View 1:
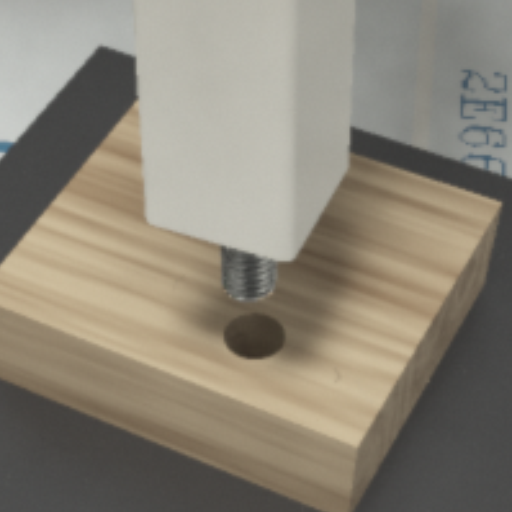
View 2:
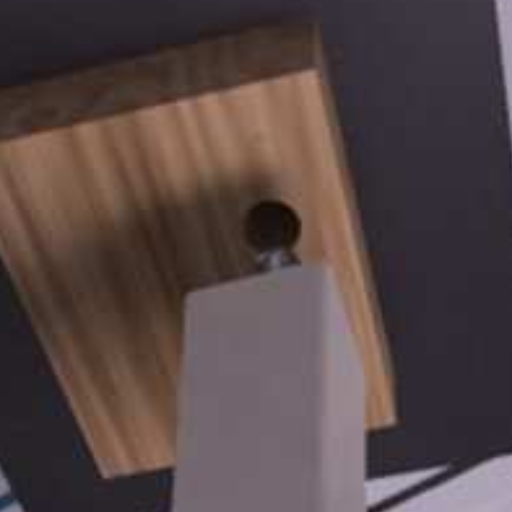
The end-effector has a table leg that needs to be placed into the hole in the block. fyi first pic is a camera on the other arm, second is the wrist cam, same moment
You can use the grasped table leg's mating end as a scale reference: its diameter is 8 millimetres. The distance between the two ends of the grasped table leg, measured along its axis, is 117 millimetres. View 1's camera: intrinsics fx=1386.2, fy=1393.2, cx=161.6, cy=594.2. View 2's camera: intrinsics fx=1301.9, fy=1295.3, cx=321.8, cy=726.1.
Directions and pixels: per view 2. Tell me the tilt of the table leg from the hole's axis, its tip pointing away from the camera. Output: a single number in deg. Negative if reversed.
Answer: -2.0
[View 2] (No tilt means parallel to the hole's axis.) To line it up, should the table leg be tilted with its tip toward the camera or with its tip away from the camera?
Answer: Tilt it 2.0° with its tip away from the camera.
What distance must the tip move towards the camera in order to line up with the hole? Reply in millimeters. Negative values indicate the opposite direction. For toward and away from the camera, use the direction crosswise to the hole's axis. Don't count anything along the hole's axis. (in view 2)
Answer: 0
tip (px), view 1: (248, 283)
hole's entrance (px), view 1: (254, 336)
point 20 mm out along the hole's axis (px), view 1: (257, 236)
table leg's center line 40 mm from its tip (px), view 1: (246, 35)
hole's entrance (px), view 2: (272, 227)
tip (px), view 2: (279, 270)
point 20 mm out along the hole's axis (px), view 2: (269, 299)
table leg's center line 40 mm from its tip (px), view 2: (274, 445)
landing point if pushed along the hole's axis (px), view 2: (280, 229)
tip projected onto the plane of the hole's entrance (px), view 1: (247, 340)
